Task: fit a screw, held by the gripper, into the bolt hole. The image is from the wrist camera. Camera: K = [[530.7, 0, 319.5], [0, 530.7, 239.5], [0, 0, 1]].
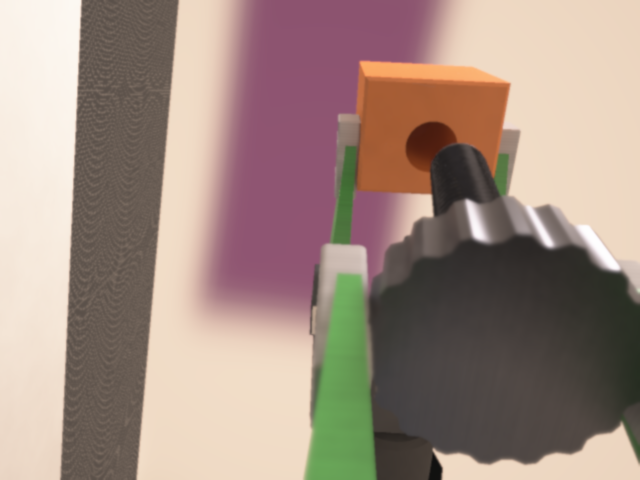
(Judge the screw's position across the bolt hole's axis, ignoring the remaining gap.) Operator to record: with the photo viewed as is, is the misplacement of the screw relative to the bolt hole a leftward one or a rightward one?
Rightward

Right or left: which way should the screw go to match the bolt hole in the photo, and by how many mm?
Left, 4.7 mm

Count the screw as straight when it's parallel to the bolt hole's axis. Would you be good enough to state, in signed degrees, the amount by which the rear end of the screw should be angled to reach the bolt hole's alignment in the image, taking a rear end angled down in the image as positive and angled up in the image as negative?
-2°

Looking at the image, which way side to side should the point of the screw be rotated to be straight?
Left

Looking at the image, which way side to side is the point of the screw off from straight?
Right
